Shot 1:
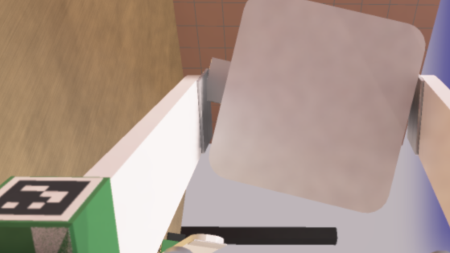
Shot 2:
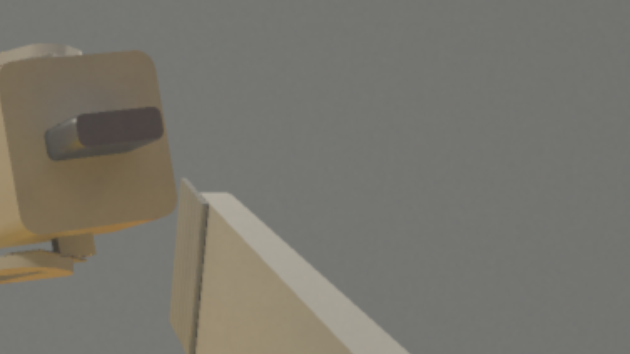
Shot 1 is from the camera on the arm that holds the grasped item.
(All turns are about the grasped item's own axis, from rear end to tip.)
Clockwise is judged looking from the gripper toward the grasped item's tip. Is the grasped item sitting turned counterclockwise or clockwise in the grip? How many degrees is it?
clockwise, 13°

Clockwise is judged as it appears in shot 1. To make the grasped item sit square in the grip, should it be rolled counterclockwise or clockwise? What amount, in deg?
counterclockwise, 13°

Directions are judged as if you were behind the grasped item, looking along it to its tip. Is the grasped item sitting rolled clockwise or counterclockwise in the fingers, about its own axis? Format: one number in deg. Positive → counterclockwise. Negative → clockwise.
-13

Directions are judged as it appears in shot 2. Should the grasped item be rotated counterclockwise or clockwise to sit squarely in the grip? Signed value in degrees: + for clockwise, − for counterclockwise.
13
